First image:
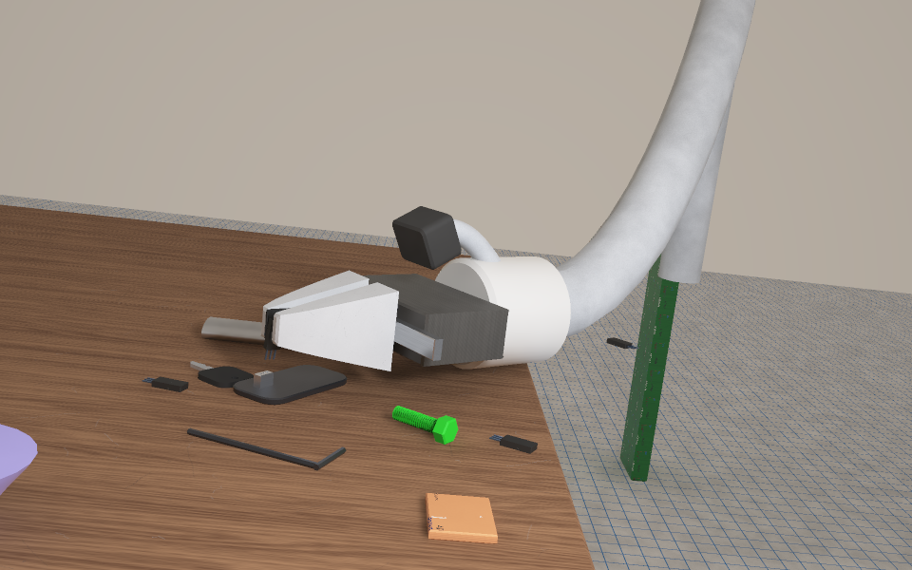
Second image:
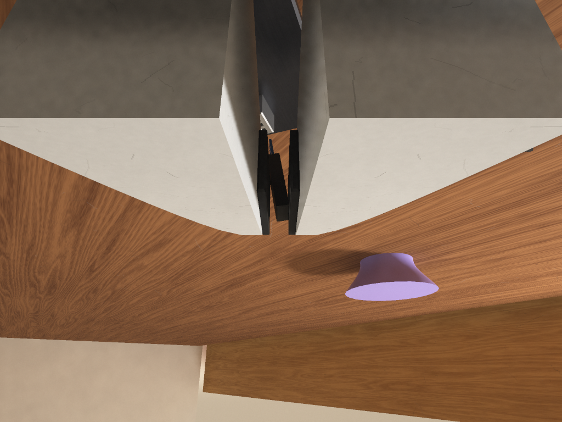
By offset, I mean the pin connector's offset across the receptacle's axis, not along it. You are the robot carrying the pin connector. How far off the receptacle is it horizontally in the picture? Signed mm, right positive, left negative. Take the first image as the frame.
+2 mm
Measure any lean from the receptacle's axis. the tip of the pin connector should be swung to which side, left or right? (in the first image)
right
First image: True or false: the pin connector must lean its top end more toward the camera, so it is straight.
False
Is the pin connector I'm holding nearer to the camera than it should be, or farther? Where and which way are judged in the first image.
It's nearer than it should be.
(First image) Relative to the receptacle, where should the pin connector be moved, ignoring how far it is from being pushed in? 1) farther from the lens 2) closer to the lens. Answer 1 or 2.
1
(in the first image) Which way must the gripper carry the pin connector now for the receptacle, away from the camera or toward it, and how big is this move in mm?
Away from the camera, 2 mm.
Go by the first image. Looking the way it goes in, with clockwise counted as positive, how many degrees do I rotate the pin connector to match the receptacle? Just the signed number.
-20
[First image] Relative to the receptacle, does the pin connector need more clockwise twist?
No.
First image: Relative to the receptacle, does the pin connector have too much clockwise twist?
Yes.
